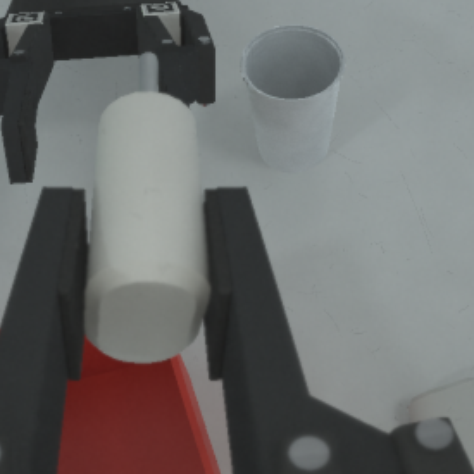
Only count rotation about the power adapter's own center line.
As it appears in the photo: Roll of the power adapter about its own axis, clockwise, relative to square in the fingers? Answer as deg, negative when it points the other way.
4.8
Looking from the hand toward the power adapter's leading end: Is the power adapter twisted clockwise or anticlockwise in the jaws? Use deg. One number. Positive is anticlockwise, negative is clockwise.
-4.8
